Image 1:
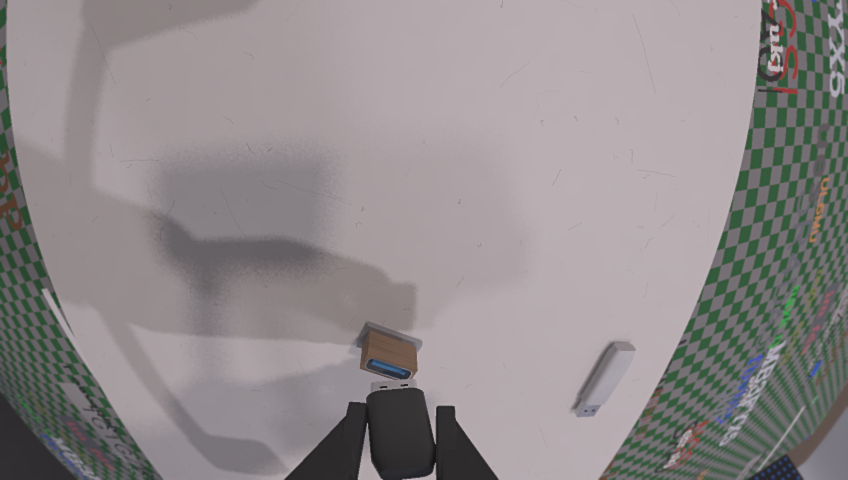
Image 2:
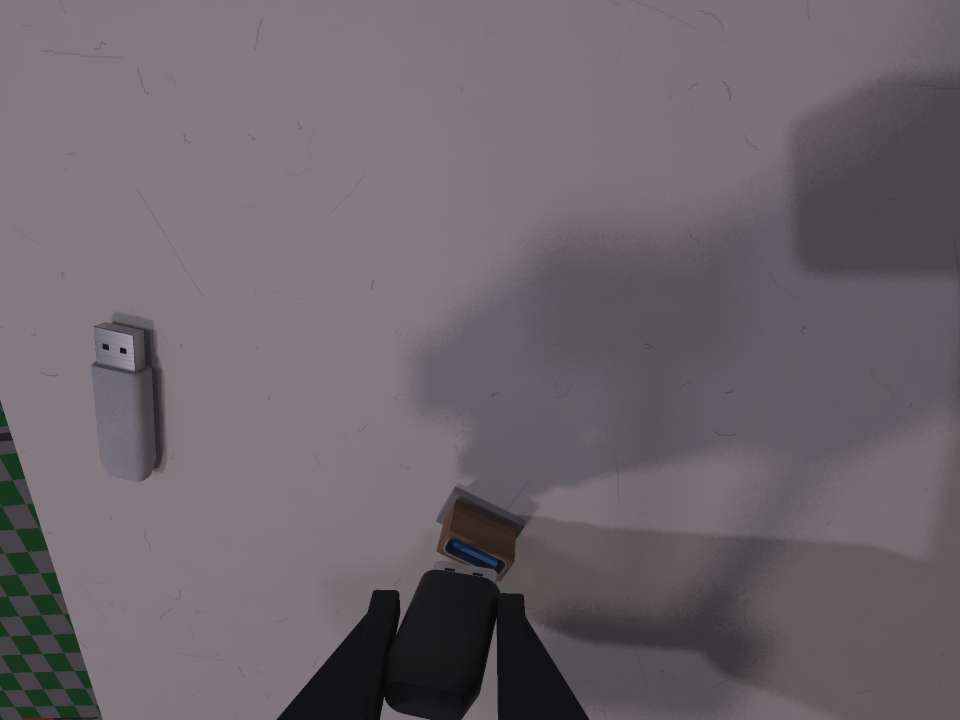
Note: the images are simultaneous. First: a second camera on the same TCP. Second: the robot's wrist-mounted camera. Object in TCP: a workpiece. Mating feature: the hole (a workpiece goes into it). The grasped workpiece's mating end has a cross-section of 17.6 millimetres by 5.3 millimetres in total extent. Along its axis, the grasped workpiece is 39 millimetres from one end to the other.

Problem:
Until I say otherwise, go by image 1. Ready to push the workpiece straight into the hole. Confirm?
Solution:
Not yet. Tilt the workpiece's tail end 6 degrees to the left and 3 degrees toward the viewer, pivoting on its leading end. Twist it 26 degrees clockwise, as seen from its tail end. Shift the workpiece 1.8 mm to the left and 0.8 mm toward the viewer. Then guide it straight in.
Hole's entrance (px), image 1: [388, 369]
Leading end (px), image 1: [393, 384]
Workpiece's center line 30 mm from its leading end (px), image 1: [403, 450]
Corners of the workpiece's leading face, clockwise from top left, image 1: [369, 381], [416, 377], [416, 386], [370, 390]
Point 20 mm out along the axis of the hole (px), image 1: [388, 408]
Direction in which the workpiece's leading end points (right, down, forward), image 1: [-0.16, -0.47, 0.87]
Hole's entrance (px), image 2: [475, 556]
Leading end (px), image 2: [466, 572]
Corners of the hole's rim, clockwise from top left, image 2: [451, 536], [507, 563], [498, 576], [442, 550]
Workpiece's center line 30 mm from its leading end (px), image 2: [435, 665]
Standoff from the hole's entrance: 7.2 mm
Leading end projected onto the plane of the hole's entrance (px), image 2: [469, 553]
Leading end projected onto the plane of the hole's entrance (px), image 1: [393, 371]
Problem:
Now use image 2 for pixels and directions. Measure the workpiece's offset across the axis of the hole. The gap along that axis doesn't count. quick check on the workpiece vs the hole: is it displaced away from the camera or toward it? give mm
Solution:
toward the camera, 0.7 mm
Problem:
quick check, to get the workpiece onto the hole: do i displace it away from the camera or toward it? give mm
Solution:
away from the camera, 0.7 mm
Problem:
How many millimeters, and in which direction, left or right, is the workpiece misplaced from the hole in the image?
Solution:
1.8 mm, left
